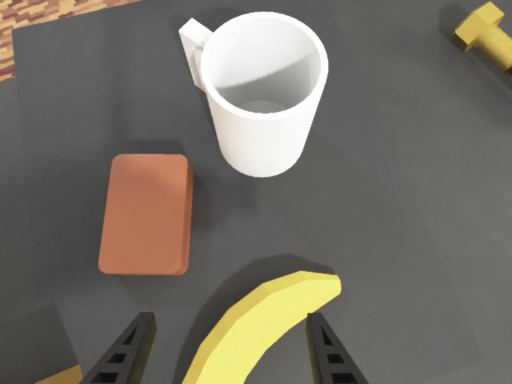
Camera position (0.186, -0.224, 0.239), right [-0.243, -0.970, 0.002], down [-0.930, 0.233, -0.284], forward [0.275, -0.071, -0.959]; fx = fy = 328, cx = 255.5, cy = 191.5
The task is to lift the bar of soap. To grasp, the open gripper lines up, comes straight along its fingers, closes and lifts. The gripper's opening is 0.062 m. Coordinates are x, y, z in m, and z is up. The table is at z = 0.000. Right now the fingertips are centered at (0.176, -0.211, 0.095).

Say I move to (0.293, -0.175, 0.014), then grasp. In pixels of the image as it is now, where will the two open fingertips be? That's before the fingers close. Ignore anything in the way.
(114, 158) and (198, 158)

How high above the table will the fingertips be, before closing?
0.014 m

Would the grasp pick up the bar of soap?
Yes

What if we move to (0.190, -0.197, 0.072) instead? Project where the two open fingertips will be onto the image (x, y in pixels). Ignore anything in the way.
(136, 294) and (264, 295)

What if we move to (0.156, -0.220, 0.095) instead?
(186, 367) and (342, 367)
